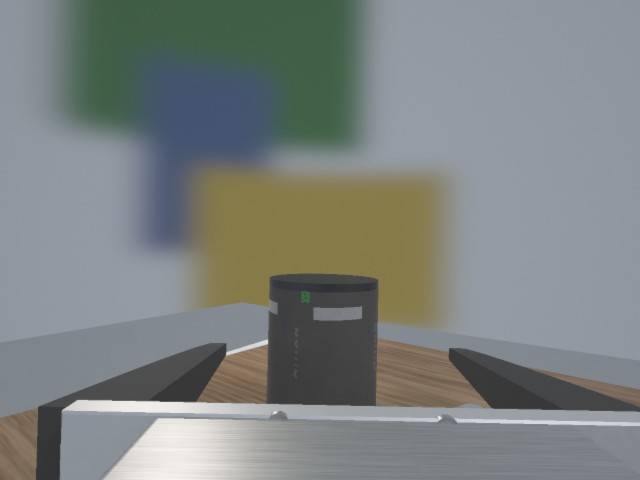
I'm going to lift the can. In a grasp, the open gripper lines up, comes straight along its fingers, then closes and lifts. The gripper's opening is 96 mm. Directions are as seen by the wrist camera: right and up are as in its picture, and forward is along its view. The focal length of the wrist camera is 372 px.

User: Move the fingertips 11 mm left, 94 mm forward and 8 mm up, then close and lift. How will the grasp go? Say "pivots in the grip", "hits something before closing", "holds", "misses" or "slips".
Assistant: holds
